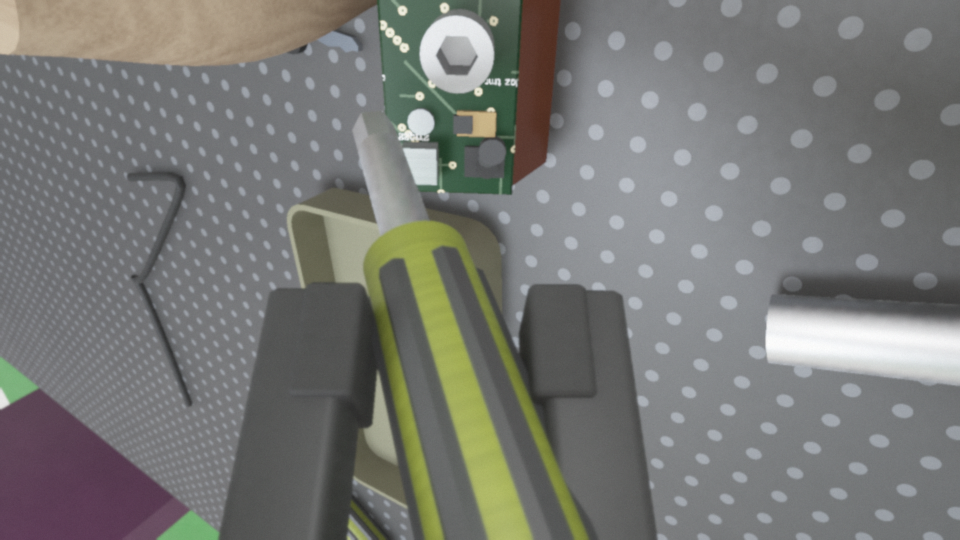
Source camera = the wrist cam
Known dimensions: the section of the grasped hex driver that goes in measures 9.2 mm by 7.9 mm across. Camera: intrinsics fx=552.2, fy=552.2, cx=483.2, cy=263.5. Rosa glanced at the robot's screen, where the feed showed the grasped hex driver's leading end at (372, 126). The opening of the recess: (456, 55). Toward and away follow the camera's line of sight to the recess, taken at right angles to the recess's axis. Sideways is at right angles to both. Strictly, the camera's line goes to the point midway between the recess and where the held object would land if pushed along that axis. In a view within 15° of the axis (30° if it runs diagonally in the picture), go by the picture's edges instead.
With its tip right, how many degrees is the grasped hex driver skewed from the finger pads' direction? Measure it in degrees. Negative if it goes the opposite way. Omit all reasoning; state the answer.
-17
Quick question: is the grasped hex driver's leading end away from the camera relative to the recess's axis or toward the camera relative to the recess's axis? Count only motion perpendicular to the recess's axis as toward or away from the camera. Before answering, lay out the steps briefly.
Tip at (372, 126), recess at (456, 55)
Gap along the axis ≈ 13.0 mm
Pushed straight in, it lands at (383, 109)
Its miss has a component of 84.1 px away from the camera
Scale that way ≈ 4.2 px/mm
Offset = 84.1 / 4.2 = 20.0 mm
Final answer: Away
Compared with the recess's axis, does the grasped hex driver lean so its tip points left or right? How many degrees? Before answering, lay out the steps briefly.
Tip at (372, 126)
50 mm back along its center line: (424, 288)
If it were straight, that would be at (302, 234)
The difference has a component of 135.2 px right
At about 6.65 px/mm, that's 135.2 / 6.65 = 20.3 mm
Its back end leans asin(20.3 / 50) = 24° that way, so its tip points left
Final answer: Left, 24°
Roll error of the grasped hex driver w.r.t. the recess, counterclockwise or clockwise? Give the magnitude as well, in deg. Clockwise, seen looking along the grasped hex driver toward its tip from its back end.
Clockwise, 1°
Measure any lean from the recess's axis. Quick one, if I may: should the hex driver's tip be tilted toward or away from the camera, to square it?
Away
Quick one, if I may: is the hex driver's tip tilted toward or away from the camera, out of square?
Toward
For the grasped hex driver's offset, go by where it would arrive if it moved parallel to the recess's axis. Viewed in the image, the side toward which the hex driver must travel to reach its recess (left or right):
Right
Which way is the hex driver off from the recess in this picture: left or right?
left
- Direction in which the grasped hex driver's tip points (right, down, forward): [-0.30, -0.69, 0.66]
